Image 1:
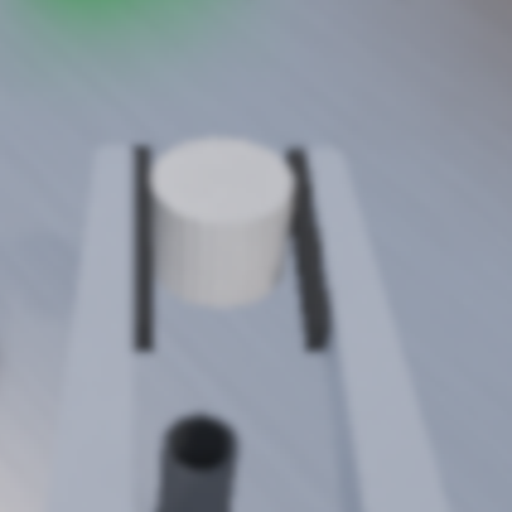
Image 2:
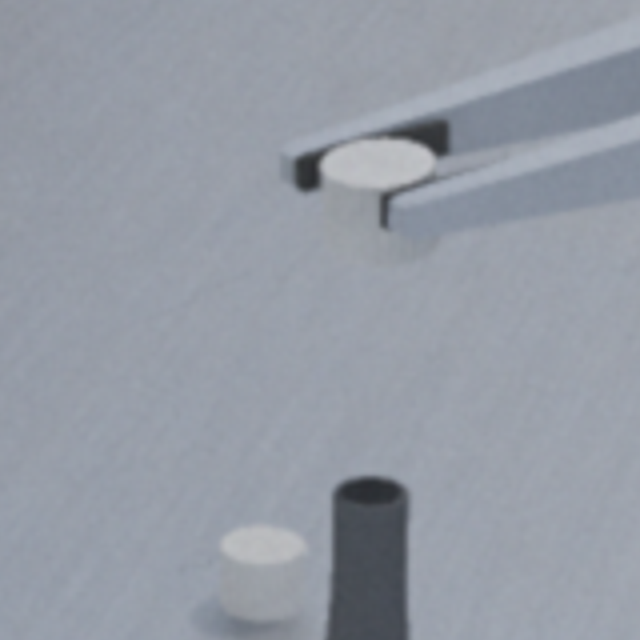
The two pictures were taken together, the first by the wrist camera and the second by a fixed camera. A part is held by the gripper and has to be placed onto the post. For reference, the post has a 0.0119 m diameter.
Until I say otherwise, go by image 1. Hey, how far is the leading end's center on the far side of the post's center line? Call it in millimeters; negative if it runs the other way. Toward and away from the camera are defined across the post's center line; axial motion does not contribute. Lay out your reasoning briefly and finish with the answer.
Image 1: leading end at [218, 261], post at [200, 444]
Image 2: leading end at [382, 242], post at [371, 492]
Let g be the gap along the axis, d the offset away from image 1's camera, and s the offset to the right in image 1
s ≈ 0.1 mm
In image 1 it looks 22.9 mm out along the axis: 0.58 g + 0.82 d = 22.9
In image 2 it looks 37.3 mm out along the axis: 0.9 g - 0.25 d + 0.36 s = 37.3
Solving: g = 41.1 mm, d = -1.1 mm
=> -1.1

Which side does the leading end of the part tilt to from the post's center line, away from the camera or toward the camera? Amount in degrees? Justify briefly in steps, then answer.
If it were straight, the part would be seen about 43° from end-on
It's seen about 49° from end-on
Its back end leans 49 - 43 = 6° away from the camera, so its leading end points toward the camera
=> toward, 6°

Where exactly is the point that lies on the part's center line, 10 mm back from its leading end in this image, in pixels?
[221, 199]

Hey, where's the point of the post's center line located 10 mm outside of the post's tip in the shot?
[204, 404]

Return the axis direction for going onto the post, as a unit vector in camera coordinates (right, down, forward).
[0.00, 0.73, 0.69]

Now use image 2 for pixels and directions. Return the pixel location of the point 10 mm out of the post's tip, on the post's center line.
[372, 433]

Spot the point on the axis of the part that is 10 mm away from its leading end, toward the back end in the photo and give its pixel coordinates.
[379, 181]

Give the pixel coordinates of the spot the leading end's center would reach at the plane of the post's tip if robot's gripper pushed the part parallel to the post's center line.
[375, 490]

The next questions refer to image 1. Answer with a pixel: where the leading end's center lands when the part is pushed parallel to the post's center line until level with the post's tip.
[200, 449]

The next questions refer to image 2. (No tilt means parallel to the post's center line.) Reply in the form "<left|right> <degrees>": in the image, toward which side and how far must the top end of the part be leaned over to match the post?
right 4

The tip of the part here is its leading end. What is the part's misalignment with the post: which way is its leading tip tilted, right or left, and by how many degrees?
Right, 4 degrees
